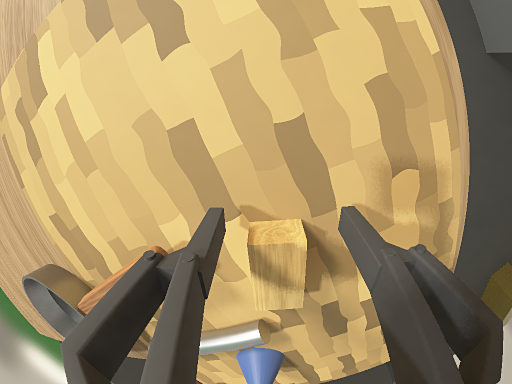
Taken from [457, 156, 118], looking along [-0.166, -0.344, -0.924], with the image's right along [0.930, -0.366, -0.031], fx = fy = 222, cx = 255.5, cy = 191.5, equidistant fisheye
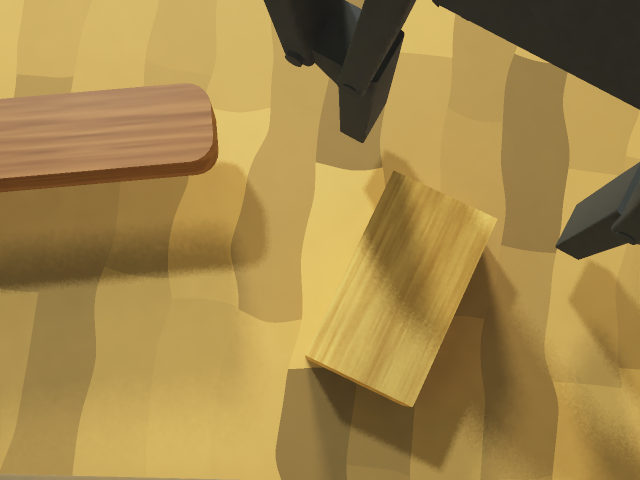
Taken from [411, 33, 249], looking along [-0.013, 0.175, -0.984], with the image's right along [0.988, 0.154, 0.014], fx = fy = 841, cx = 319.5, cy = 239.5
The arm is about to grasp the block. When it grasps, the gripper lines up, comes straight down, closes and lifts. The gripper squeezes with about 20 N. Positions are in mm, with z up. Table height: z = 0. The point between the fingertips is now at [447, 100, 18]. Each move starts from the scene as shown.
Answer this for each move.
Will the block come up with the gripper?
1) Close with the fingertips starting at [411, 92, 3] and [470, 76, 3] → Yes.
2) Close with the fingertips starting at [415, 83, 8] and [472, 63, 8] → Yes.
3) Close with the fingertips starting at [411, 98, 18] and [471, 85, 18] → Yes.
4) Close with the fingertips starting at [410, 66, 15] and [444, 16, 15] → No.
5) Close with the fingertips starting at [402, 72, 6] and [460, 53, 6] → Yes.
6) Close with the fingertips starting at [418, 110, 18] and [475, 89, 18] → No.
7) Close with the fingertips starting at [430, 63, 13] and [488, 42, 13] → No.
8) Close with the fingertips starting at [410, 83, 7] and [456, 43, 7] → Yes.
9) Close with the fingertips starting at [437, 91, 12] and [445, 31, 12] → No.
